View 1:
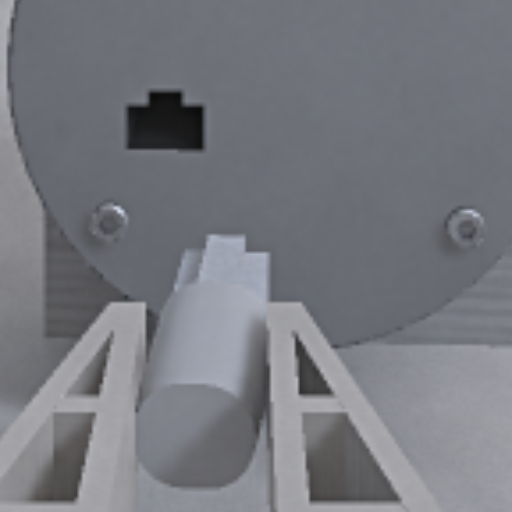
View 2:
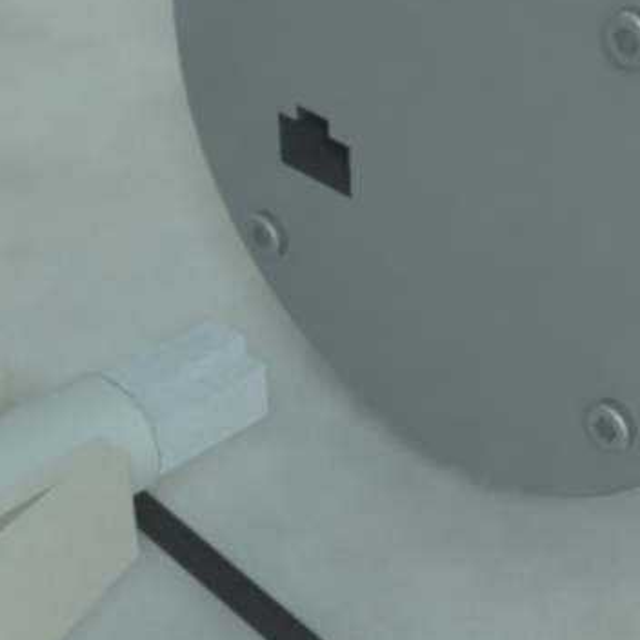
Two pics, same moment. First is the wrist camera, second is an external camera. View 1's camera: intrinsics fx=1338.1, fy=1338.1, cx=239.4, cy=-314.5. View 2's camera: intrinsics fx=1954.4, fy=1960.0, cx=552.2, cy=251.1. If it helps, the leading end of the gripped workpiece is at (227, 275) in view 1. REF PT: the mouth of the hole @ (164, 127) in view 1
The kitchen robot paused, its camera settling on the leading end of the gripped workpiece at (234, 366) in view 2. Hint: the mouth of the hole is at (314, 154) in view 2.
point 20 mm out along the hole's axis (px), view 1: (151, 174)
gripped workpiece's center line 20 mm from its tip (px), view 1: (212, 347)
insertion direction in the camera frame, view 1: [0.03, 0.00, 1.00]
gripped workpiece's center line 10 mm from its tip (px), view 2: (160, 405)
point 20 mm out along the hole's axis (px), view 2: (181, 222)
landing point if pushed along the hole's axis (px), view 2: (381, 279)
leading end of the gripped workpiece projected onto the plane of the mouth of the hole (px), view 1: (233, 210)
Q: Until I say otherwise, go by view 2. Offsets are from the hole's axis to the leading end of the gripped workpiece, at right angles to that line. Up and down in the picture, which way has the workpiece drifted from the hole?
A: Down
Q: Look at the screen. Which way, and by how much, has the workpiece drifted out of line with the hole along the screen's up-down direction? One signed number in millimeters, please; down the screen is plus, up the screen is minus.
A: +16.5 mm
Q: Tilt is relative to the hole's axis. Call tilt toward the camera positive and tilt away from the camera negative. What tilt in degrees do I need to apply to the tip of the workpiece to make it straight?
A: -2.1°
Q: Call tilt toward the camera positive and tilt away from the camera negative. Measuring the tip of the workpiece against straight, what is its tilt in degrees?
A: +2.1°
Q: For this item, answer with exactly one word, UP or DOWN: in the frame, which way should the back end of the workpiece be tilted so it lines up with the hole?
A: DOWN
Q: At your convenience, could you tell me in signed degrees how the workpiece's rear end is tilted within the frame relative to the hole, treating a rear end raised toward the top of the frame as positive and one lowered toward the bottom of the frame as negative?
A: +1.7°
